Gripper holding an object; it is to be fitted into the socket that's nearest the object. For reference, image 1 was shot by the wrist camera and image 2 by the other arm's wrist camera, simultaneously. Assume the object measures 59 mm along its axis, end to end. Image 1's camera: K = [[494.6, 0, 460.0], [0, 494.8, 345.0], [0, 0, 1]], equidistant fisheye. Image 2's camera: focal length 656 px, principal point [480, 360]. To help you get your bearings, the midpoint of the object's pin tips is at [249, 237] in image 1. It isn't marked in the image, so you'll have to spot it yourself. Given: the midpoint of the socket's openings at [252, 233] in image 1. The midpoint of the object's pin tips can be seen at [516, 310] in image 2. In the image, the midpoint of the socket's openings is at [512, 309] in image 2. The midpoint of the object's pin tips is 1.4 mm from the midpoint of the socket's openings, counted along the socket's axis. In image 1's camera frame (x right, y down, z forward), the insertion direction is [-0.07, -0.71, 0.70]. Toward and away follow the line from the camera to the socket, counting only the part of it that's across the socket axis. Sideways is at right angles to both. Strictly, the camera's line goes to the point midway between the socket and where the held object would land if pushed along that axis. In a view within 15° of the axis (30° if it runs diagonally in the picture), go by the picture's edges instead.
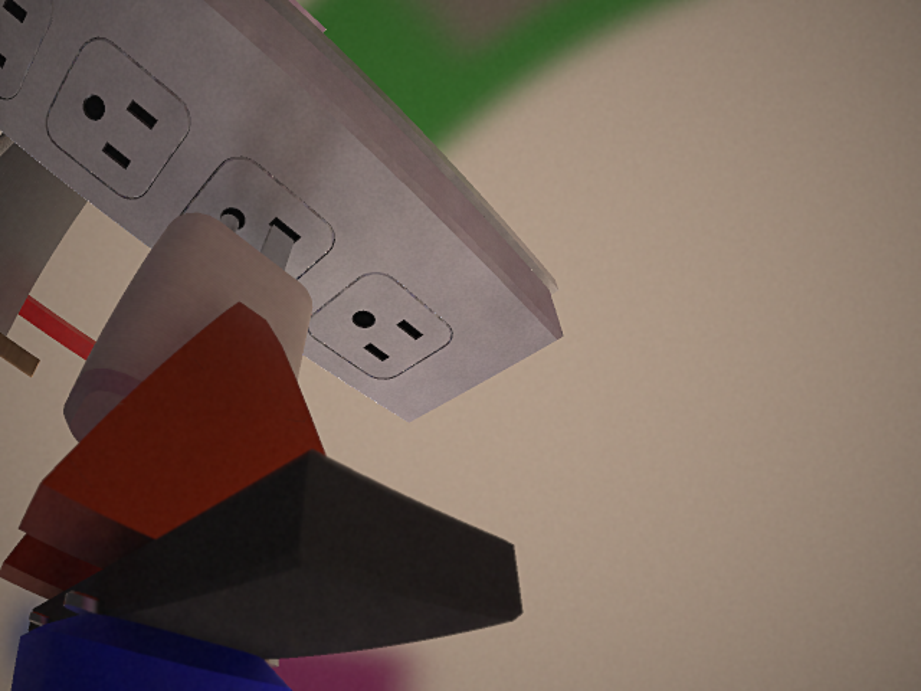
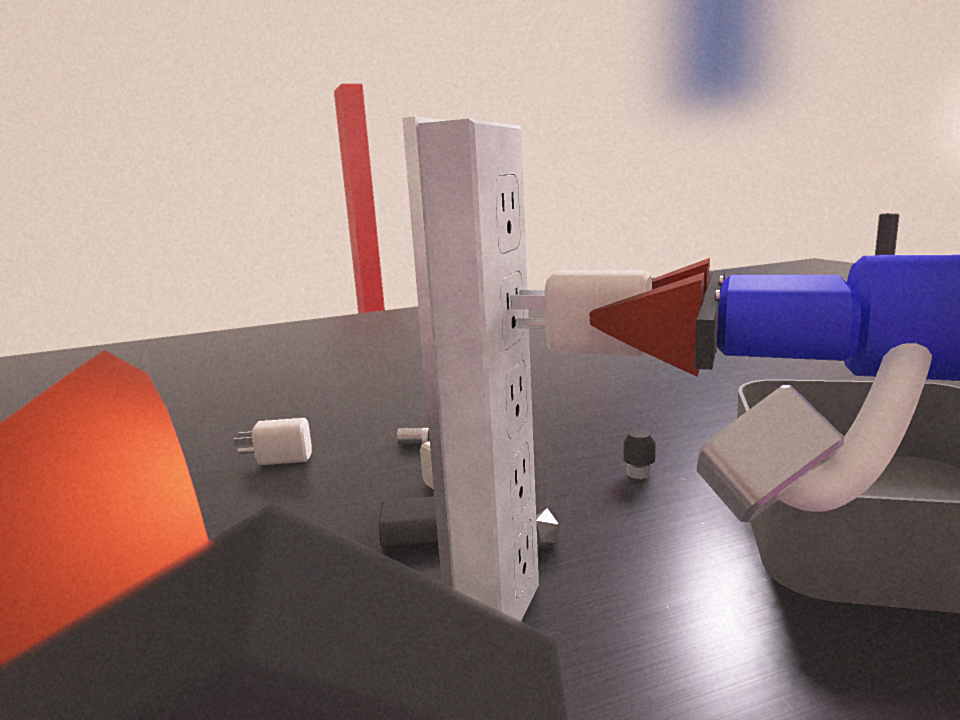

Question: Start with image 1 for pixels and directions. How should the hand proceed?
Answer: It's lined up and straight, so slide it straight in.
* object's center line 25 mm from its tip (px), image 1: [217, 309]
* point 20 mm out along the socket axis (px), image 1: [228, 288]
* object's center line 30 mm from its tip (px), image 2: [581, 311]
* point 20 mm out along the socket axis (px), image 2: [555, 310]
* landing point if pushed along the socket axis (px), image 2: [513, 310]
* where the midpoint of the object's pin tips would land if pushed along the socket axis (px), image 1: [250, 233]

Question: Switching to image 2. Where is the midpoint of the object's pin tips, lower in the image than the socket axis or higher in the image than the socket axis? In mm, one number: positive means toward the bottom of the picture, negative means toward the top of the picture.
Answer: 0.2
